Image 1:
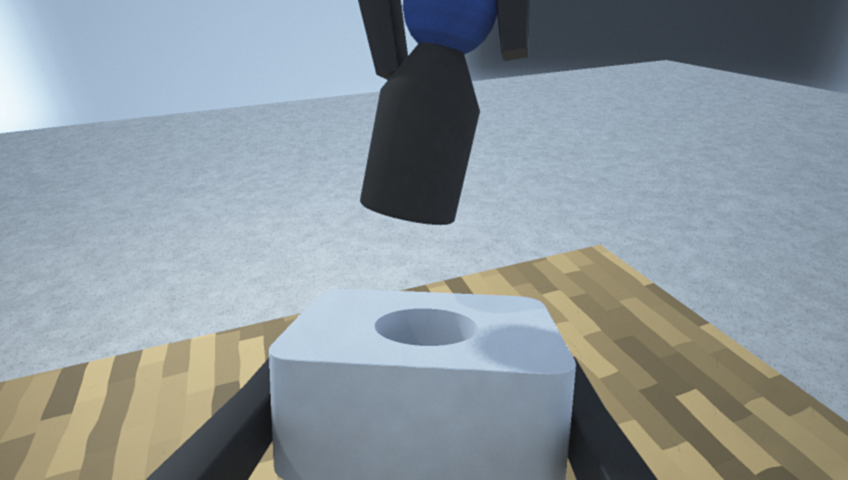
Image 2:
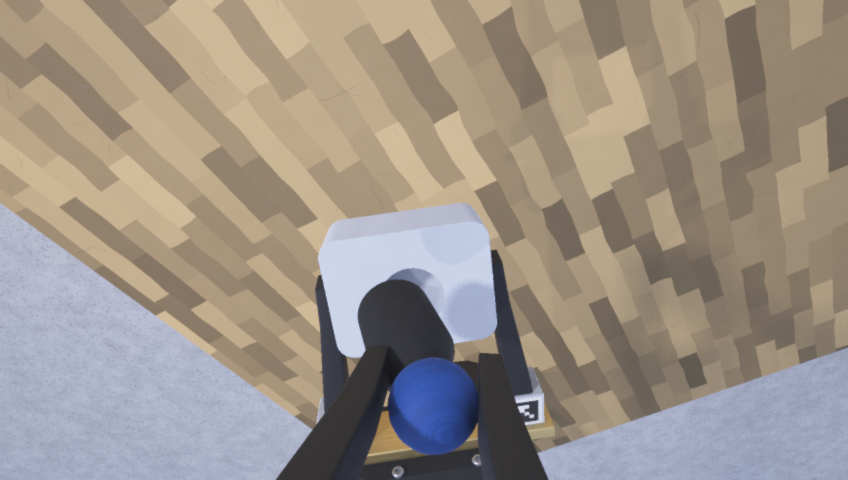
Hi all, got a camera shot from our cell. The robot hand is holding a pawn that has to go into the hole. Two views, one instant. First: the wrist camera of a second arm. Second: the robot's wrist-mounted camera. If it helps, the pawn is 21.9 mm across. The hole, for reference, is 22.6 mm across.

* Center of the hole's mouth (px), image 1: (426, 325)
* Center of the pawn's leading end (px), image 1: (407, 212)
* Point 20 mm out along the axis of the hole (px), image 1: (428, 235)
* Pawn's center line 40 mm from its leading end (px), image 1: (445, 26)
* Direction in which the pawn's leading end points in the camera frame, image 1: [-0.21, 0.95, 0.22]
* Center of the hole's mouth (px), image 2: (412, 298)
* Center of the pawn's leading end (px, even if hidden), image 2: (394, 312)
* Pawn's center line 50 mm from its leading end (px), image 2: (441, 423)
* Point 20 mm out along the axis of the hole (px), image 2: (414, 326)
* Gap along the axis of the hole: 24 mm
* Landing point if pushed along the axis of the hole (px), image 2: (393, 280)
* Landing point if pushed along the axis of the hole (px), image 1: (405, 312)

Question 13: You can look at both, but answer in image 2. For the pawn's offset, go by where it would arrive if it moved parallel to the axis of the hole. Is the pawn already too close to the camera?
Yes

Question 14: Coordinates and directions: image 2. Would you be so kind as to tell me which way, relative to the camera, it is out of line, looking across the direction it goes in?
Toward the camera

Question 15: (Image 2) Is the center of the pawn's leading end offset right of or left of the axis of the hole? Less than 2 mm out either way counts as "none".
Left

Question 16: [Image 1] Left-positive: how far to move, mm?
-5 mm

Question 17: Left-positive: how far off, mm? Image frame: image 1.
5 mm

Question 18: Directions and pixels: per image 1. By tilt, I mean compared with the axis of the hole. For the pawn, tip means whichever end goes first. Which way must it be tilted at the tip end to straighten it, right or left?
right

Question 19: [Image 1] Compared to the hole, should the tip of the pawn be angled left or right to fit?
Right.
